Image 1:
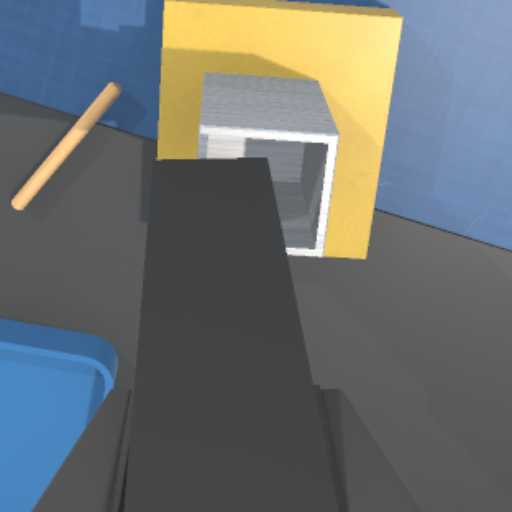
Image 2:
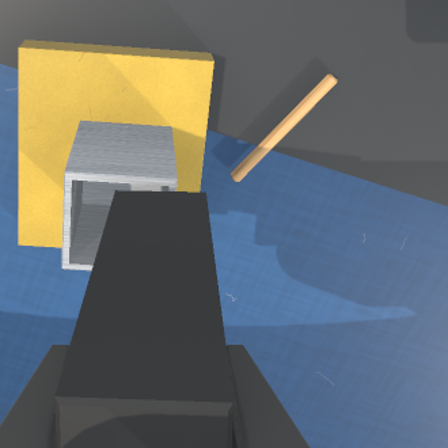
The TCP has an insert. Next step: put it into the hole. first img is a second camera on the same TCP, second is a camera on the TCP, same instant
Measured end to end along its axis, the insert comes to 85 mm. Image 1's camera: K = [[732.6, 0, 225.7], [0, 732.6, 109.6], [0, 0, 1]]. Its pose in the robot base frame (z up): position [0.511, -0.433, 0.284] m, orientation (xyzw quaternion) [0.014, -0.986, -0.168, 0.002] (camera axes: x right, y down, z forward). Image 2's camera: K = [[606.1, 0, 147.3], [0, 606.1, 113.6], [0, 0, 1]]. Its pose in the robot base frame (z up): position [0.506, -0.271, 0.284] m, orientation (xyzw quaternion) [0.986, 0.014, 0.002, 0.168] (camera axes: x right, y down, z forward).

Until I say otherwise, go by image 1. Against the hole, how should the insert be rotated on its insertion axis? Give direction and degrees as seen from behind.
Clockwise 4°
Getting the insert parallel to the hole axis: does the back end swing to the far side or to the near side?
Near side
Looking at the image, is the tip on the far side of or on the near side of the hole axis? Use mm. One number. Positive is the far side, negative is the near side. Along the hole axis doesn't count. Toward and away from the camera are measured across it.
0
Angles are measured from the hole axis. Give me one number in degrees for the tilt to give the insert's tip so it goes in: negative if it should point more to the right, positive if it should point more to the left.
-3°
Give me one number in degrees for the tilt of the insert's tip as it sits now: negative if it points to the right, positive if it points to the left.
+3°
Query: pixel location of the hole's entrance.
(263, 194)
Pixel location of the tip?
(210, 204)
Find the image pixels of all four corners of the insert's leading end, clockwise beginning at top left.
(156, 161), (263, 158), (261, 245), (160, 248)
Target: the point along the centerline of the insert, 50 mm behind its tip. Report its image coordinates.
(219, 373)
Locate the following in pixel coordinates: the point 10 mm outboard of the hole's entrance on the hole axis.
(265, 214)
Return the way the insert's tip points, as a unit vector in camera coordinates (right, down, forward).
[-0.05, -0.44, 0.90]
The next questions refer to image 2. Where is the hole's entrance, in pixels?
(117, 225)
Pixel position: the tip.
(160, 232)
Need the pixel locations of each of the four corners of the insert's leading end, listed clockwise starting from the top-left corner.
(118, 192), (203, 193), (201, 271), (118, 269)
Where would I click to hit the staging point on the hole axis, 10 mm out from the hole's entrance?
(116, 244)
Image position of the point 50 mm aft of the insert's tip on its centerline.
(153, 335)
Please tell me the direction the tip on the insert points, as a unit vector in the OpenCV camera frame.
[0.05, -0.22, 0.97]
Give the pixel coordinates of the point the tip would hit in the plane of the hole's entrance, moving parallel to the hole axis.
(159, 224)
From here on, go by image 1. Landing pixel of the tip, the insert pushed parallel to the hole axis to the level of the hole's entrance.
(211, 196)
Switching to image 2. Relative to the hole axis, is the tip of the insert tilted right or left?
Right
